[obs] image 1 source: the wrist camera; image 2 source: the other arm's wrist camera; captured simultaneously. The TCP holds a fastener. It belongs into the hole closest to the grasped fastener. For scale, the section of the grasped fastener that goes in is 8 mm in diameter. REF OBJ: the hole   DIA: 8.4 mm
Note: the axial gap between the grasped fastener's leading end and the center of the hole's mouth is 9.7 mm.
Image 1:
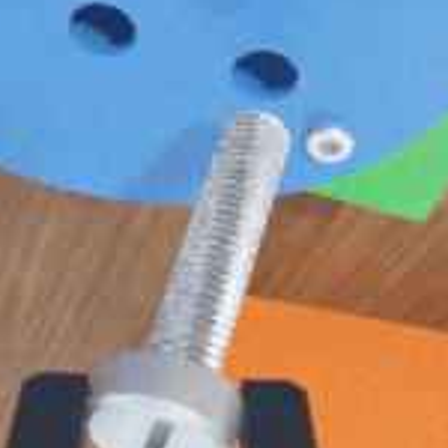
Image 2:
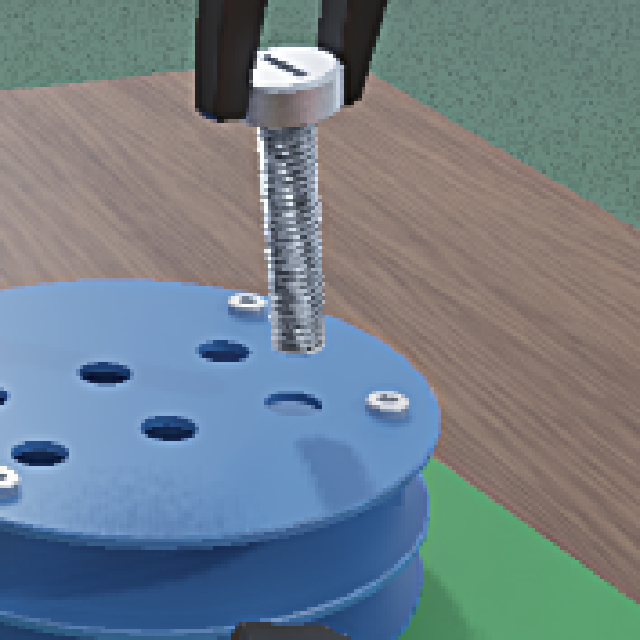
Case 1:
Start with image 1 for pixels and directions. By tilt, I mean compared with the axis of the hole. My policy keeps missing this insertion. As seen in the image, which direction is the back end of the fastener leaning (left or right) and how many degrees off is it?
Left, 8 degrees
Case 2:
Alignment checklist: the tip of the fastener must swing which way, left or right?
left
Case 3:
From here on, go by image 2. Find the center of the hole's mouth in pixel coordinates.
x=293, y=403
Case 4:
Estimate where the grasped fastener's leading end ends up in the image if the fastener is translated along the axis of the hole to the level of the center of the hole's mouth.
x=294, y=403
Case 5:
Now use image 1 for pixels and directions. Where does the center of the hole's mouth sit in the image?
x=264, y=75
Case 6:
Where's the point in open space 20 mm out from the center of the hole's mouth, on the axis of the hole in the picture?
x=249, y=199
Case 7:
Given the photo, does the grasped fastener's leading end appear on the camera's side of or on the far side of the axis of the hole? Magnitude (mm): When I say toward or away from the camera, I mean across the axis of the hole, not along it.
0 mm
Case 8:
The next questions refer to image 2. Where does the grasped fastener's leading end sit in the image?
x=298, y=344
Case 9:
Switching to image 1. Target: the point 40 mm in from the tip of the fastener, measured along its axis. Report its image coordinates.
x=165, y=414
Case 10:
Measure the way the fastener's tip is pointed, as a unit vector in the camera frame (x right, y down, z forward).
[0.27, -0.76, 0.59]
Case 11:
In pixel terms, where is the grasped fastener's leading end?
x=258, y=133
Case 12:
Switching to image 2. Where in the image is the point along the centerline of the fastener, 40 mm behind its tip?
x=284, y=90
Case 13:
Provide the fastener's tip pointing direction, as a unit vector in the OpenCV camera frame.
[0.16, 0.86, 0.49]
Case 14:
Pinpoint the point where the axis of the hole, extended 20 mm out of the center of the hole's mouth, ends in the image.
x=302, y=279
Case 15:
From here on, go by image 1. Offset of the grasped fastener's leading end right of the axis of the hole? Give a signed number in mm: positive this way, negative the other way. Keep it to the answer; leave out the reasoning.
0
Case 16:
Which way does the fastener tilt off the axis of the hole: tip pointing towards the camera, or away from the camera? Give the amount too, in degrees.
Away, 1°
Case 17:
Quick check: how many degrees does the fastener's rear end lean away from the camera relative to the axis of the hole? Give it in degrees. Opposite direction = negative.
-1
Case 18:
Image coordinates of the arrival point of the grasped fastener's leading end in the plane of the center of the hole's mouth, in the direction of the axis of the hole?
x=265, y=76
